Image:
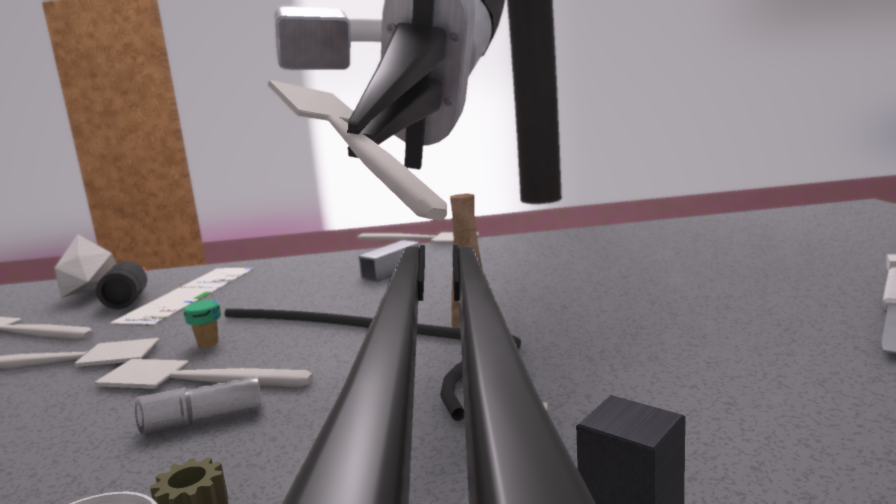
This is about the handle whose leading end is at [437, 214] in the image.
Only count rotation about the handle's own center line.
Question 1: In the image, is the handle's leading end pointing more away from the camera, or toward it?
Toward
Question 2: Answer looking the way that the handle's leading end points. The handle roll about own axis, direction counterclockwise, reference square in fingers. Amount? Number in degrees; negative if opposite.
16
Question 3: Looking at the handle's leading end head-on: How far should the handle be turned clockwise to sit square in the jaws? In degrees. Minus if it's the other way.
-16
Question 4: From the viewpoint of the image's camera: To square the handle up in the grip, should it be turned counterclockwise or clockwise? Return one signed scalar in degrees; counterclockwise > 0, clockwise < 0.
16
